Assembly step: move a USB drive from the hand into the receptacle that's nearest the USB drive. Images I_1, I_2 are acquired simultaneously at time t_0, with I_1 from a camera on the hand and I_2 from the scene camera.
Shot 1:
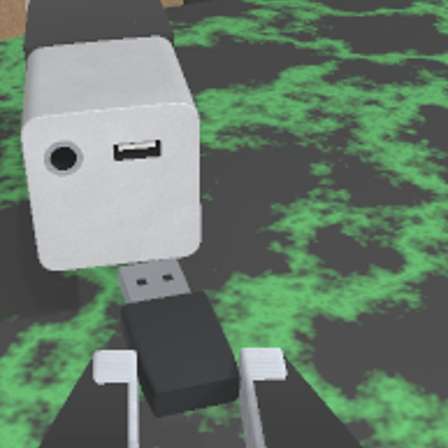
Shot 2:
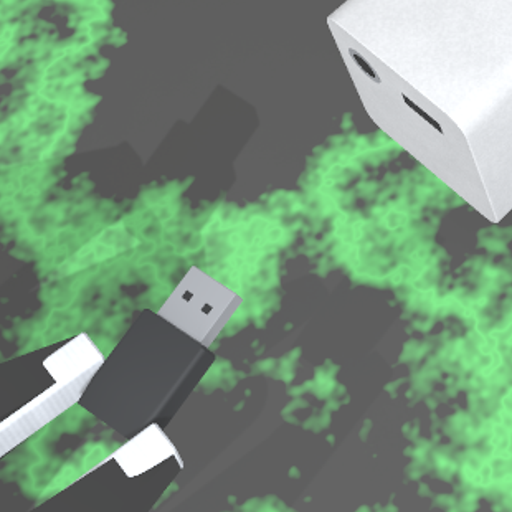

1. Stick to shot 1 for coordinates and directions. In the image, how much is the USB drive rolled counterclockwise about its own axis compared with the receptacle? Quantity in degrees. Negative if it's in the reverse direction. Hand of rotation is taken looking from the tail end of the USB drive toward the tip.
-3
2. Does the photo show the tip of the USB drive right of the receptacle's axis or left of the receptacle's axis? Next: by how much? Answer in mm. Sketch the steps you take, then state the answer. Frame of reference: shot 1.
Tip at (147, 269), receptacle at (137, 150)
Gap along the axis ≈ 54.5 mm
Pushed straight in, it lands at (125, 151)
Its miss has a component of 11.6 px left
Scale that way ≈ 3.92 px/mm
Offset = 11.6 / 3.92 = 3.0 mm
=> Left, 3.0 mm
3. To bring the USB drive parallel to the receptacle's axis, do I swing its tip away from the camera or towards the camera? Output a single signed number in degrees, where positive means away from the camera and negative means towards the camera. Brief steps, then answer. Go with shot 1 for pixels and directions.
If it were straight, the USB drive would be seen about 35° from end-on
It's seen about 44° from end-on
Its tail end leans 44 - 35 = 9° away from the camera, so its tip points towards the camera
=> 9
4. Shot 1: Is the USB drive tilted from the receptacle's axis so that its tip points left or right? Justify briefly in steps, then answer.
Tip at (147, 269)
30 mm back along its center line: (190, 378)
If it were straight, that would be at (165, 366)
The difference has a component of 22.3 px right
At about 5.64 px/mm, that's 22.3 / 5.64 = 4.0 mm
Its tail end leans asin(4.0 / 30) = 8° that way, so its tip points left
=> Left
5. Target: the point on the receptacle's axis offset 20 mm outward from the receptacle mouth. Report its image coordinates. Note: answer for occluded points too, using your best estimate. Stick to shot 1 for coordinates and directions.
(145, 187)
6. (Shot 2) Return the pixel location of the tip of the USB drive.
(218, 282)
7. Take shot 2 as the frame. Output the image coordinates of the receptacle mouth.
(422, 113)
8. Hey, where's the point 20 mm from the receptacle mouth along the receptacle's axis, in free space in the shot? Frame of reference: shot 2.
(353, 176)
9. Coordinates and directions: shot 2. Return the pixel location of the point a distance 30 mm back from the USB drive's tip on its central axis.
(125, 407)
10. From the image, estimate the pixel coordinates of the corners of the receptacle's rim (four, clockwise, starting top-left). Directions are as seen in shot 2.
(401, 92), (439, 124), (443, 135), (405, 103)
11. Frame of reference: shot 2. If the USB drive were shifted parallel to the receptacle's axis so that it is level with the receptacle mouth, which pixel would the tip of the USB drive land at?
(413, 105)
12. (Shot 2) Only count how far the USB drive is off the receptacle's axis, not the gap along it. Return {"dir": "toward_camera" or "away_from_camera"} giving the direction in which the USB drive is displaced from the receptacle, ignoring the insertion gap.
{"dir": "away_from_camera"}
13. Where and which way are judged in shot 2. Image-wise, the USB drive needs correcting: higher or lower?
Lower
